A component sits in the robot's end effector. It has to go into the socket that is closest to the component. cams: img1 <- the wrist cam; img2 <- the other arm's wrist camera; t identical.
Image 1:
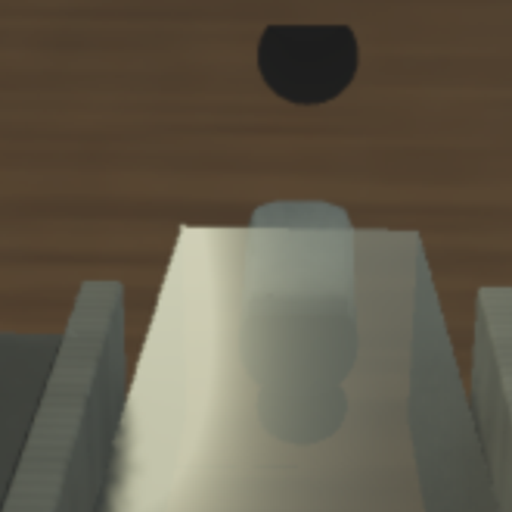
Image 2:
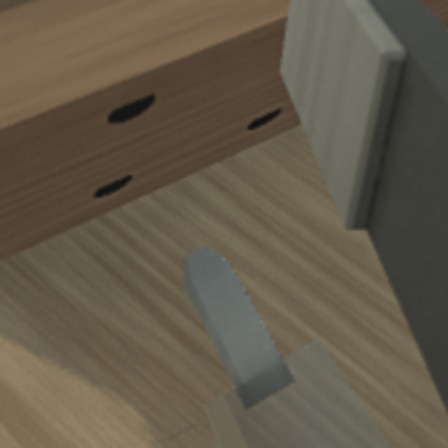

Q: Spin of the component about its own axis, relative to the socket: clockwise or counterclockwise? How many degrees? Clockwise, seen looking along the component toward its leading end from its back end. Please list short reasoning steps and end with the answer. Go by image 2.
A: Across its leading end, its midline runs from (183, 258) to (206, 247)
Matched to the socket, that would run from (183, 258) to (206, 247)
So it's rolled about 0°
So: 0°
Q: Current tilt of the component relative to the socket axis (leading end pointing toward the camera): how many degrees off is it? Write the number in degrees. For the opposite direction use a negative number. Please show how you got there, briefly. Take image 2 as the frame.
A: If it were straight, the component would be seen about 81° from end-on
It's seen about 81° from end-on
Its back end leans 81 - 81 = 0°
So: 0
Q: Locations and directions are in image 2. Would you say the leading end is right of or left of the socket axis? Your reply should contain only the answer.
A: Left
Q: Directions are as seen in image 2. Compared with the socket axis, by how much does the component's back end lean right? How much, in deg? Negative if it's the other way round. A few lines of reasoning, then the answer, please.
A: Leading end at (195, 252)
20 mm back along its center line: (266, 387)
If it were straight, that would be at (266, 387)
The difference has a component of 0.1 px right
At about 7.14 px/mm, that's 0.1 / 7.14 = 0.0 mm
Its back end leans asin(0.0 / 20) = 0° that way
So: 0
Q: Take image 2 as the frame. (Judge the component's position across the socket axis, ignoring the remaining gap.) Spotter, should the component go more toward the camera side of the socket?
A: Yes
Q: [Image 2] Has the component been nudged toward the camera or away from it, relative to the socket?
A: Away from it
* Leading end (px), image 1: (300, 215)
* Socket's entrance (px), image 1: (307, 56)
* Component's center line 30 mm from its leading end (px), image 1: (297, 415)
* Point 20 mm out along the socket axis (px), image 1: (307, 138)
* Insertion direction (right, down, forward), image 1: [0.01, -0.50, 0.87]
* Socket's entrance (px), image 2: (131, 108)
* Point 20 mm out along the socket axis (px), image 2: (191, 219)
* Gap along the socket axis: 23.8 mm
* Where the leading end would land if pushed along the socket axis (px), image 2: (126, 122)
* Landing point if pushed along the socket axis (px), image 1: (301, 108)
